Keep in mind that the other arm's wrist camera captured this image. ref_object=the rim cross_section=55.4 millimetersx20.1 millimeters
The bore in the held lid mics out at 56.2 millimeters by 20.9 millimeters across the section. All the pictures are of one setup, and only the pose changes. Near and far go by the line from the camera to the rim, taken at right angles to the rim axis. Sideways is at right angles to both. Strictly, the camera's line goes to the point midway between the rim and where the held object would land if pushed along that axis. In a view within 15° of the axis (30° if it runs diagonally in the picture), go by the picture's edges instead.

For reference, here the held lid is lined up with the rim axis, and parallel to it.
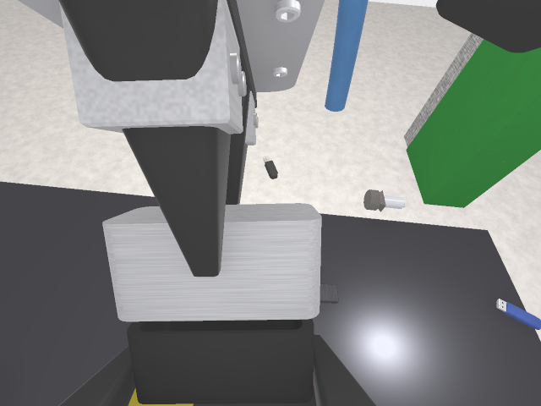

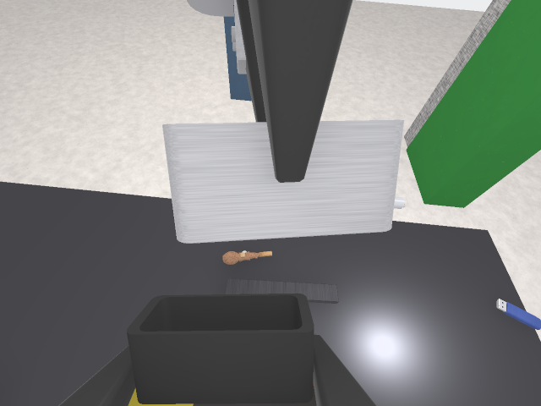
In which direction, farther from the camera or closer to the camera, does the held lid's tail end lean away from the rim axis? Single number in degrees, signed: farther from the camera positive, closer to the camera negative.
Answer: -4
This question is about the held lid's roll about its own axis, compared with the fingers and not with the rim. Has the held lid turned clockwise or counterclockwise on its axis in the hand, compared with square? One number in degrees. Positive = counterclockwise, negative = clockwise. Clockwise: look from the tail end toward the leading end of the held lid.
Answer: 0
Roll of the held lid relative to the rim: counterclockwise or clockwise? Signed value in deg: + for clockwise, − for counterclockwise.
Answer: -6
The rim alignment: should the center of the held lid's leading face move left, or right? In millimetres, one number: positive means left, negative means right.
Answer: 19.2
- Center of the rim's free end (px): [224, 311]
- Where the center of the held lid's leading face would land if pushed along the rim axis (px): [284, 310]

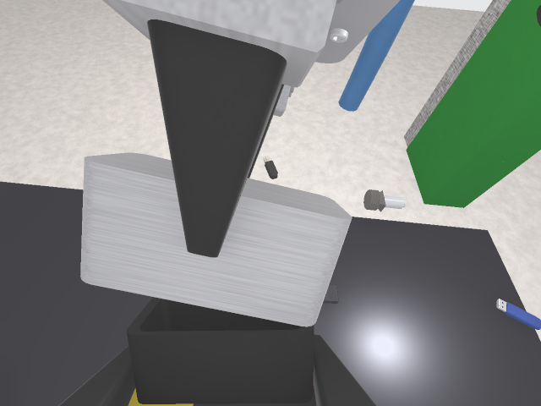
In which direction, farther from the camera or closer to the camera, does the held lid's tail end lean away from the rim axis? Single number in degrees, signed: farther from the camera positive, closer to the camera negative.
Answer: -7
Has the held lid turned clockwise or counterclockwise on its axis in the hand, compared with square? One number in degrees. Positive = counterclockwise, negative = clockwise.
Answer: 0
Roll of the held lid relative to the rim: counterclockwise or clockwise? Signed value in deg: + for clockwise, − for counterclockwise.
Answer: -1
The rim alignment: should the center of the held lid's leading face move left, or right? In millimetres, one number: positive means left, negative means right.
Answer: -3.6
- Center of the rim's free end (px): [224, 311]
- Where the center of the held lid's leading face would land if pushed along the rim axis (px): [214, 329]

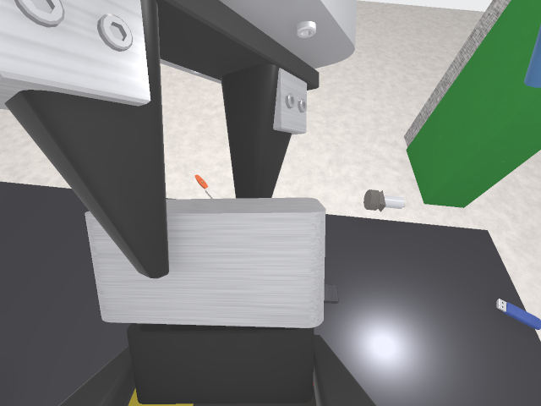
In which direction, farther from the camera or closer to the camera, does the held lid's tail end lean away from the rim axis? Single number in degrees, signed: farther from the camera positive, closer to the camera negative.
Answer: 1
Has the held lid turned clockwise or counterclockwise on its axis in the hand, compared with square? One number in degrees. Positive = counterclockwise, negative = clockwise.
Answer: 31
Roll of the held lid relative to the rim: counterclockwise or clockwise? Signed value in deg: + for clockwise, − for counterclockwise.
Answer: 4
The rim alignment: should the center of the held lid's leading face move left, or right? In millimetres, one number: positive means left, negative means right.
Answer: -1.8
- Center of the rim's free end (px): [224, 311]
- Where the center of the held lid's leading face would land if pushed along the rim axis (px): [219, 325]

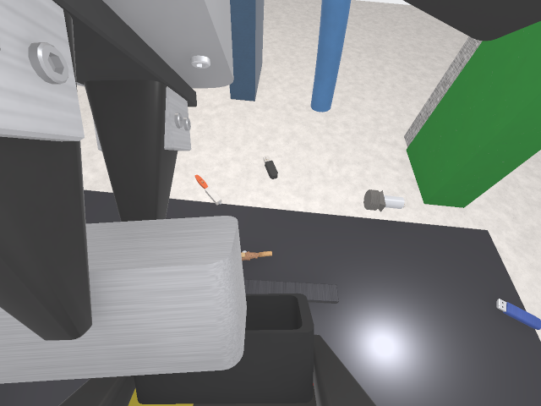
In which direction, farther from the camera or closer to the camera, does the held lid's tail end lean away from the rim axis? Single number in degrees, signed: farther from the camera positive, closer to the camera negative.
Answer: -8
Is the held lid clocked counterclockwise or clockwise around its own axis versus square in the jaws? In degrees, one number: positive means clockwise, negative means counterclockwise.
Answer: 0
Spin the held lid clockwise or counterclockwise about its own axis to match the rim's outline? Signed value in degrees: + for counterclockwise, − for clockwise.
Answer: -2
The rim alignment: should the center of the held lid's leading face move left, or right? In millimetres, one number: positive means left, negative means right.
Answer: -24.6
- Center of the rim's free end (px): [224, 311]
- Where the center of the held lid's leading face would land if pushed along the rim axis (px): [138, 344]

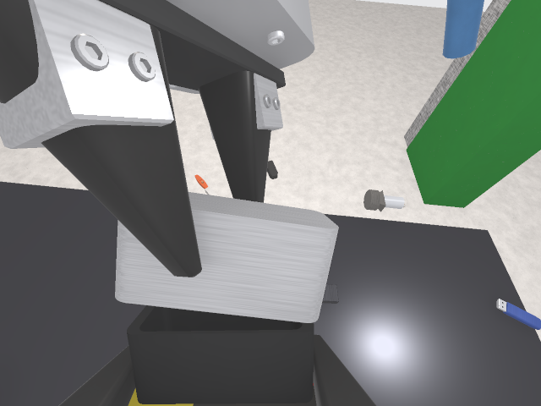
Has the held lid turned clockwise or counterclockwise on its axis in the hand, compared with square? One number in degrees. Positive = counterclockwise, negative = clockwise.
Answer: 27
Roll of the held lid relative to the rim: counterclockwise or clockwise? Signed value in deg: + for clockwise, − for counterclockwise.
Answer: -3
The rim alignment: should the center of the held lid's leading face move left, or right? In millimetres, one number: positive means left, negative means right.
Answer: 0.1
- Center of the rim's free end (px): [224, 311]
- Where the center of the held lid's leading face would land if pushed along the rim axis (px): [225, 311]

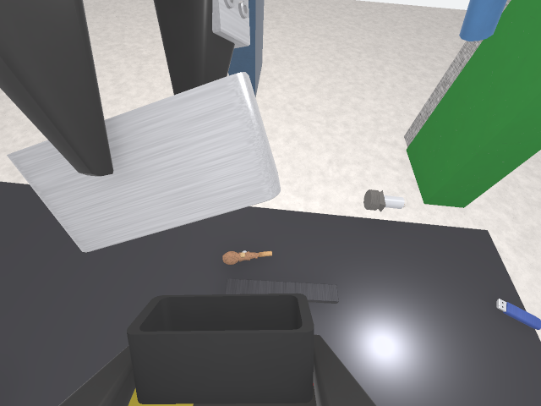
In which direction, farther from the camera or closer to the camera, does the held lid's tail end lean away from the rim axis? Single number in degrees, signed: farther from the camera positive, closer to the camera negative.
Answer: -9
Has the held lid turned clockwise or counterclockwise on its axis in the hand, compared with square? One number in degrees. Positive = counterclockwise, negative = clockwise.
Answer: 23
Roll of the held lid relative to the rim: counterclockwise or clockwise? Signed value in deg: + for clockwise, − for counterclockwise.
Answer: 1
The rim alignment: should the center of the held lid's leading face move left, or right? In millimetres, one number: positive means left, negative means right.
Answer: -9.2
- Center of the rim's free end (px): [224, 311]
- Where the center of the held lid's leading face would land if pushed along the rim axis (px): [195, 311]

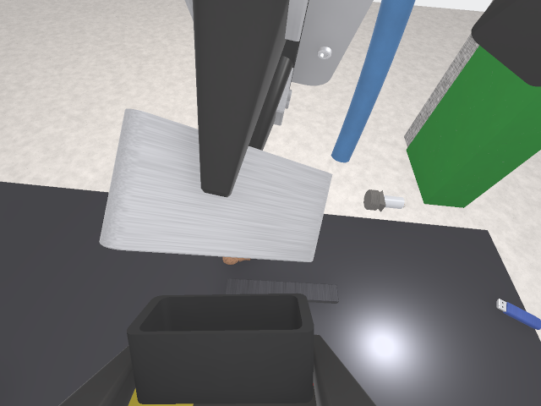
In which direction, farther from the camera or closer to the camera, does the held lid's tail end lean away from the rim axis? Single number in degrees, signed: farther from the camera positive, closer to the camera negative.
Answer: 6
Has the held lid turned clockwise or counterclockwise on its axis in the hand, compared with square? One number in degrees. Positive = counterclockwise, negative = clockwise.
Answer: 30
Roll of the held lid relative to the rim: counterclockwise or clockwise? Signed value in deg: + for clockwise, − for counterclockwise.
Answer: -30
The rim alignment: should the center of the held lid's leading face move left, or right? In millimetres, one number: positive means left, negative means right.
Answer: -0.2
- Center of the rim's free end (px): [224, 311]
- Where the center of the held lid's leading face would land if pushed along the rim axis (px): [224, 316]
